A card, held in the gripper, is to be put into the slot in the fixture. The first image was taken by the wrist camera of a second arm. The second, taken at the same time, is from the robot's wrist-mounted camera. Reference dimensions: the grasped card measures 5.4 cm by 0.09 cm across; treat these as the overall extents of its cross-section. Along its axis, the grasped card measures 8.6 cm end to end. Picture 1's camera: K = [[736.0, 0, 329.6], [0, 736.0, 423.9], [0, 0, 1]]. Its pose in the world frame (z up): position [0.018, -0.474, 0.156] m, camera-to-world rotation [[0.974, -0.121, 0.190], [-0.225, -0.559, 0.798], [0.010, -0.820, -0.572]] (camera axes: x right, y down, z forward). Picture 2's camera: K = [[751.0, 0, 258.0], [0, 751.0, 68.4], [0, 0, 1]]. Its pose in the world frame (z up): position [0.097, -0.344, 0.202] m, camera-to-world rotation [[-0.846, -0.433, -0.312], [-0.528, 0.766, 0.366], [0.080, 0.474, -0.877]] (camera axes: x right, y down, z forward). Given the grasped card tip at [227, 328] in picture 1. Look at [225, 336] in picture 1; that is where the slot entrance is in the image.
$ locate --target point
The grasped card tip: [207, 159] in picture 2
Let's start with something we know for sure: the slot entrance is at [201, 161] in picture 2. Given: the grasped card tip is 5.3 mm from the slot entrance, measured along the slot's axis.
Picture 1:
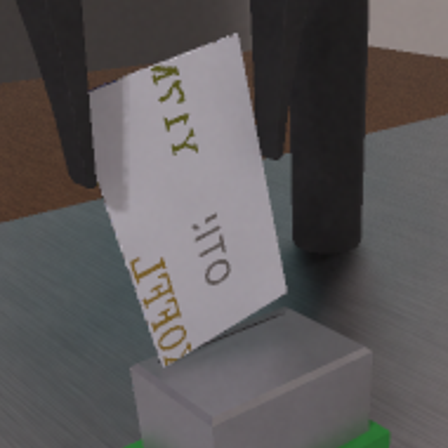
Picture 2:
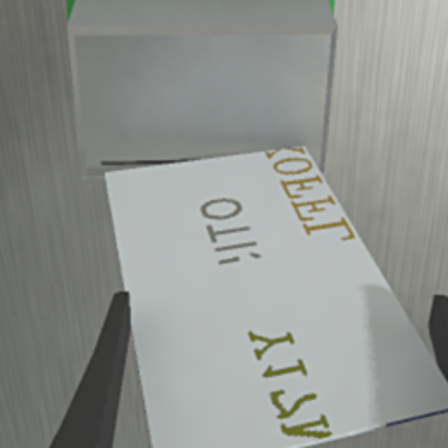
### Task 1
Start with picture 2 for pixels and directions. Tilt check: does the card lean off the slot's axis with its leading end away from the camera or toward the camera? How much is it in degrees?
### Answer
away, 1°

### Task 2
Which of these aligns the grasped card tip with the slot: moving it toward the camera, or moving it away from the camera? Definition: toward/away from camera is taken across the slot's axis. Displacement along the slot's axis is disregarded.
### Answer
away

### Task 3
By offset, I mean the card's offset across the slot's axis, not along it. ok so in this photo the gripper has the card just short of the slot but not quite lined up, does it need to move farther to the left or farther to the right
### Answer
farther to the left

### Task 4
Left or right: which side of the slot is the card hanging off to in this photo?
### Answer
right

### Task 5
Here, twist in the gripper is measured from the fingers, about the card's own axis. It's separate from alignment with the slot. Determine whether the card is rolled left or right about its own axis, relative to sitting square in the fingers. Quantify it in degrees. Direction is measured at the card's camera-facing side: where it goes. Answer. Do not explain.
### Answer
0°

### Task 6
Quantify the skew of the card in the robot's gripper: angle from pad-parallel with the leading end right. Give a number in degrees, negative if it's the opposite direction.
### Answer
-15

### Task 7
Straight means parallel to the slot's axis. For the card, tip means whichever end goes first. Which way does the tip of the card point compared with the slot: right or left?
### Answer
Left
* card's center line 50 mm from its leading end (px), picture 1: [191, 191]
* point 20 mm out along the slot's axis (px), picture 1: [221, 283]
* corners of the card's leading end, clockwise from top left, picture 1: [166, 365], [282, 293], [284, 294], [167, 366]
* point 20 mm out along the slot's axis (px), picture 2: [202, 207]
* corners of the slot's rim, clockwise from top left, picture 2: [104, 161], [296, 157], [296, 161], [104, 165]
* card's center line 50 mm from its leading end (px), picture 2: [259, 292]
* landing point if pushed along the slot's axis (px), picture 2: [207, 148]
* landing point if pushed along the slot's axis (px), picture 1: [228, 342]
